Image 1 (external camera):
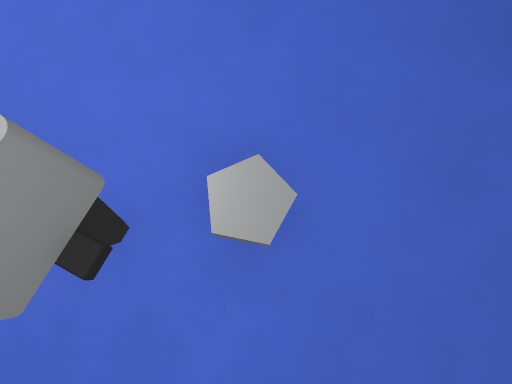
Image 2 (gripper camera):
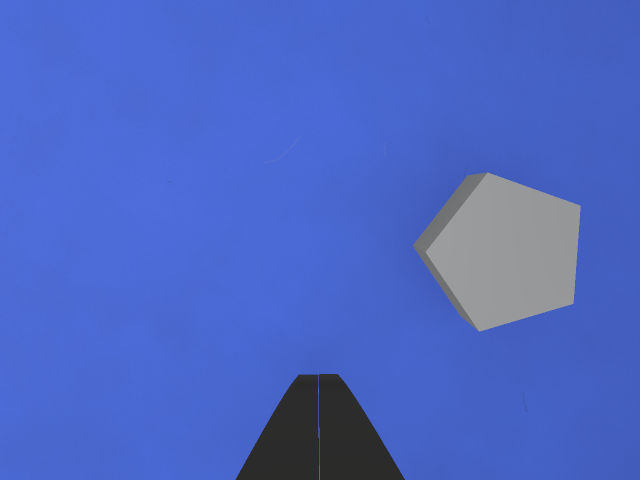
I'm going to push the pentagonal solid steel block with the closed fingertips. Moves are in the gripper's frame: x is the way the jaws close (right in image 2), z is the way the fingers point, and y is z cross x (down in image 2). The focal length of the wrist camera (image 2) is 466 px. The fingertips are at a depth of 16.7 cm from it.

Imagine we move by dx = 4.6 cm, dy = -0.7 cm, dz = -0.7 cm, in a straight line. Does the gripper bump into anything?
No.

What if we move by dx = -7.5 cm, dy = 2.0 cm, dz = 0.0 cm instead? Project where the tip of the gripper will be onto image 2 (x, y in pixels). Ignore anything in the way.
(110, 442)

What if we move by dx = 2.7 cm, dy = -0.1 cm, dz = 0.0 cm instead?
(394, 380)
